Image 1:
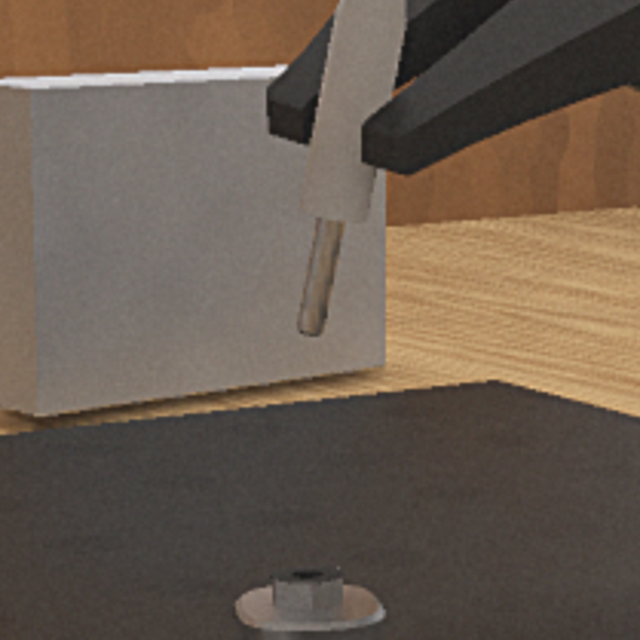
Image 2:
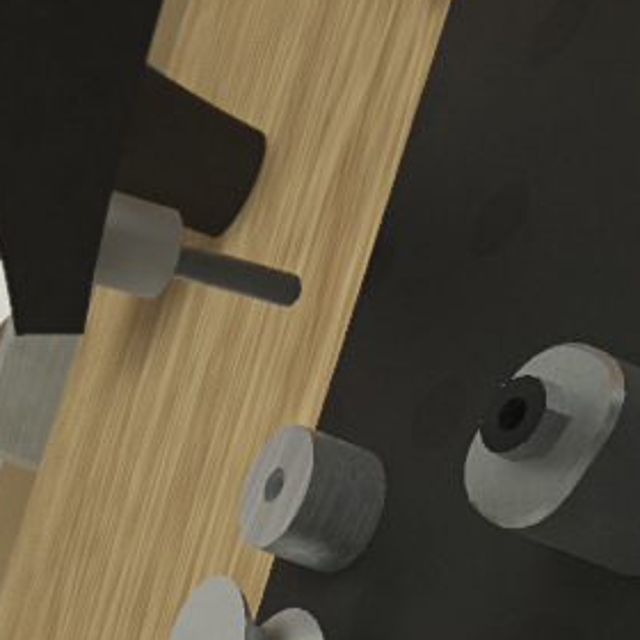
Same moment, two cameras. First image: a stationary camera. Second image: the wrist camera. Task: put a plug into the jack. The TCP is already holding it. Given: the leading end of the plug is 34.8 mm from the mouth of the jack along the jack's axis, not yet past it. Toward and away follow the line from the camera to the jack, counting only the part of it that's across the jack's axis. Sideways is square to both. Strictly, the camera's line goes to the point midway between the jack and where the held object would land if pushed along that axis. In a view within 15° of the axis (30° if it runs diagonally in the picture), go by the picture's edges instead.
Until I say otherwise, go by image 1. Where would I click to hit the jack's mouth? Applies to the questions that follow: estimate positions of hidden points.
(307, 574)
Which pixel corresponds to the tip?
(309, 333)
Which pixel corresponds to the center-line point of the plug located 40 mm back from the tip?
(362, 63)
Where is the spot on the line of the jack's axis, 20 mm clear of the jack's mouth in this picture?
(306, 439)
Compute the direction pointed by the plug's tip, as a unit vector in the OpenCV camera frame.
[-0.22, 0.95, 0.20]
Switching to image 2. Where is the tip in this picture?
(294, 292)
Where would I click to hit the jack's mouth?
(512, 414)
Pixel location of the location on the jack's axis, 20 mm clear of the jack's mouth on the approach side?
(382, 359)
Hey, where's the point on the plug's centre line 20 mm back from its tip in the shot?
(143, 249)
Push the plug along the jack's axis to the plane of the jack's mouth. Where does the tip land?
(530, 393)
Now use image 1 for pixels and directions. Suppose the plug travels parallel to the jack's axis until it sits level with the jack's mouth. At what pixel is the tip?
(310, 569)
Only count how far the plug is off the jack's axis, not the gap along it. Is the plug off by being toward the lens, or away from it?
Away from the lens, 3.4 mm.
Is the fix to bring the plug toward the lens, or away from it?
Toward the lens, 3.4 mm.
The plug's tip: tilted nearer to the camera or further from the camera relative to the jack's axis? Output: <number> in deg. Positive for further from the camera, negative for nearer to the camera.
5
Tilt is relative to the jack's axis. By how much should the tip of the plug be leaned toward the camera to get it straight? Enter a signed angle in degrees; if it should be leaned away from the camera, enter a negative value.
5°
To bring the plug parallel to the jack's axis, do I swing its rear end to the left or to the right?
Left
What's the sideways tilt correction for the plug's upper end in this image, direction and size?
Left, 11°
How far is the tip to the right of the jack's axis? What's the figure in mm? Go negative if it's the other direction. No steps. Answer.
0.5
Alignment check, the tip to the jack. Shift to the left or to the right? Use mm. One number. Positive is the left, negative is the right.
0.5
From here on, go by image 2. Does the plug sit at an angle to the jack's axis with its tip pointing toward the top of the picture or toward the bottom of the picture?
Up
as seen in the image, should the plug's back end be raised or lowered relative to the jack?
it should be raised.
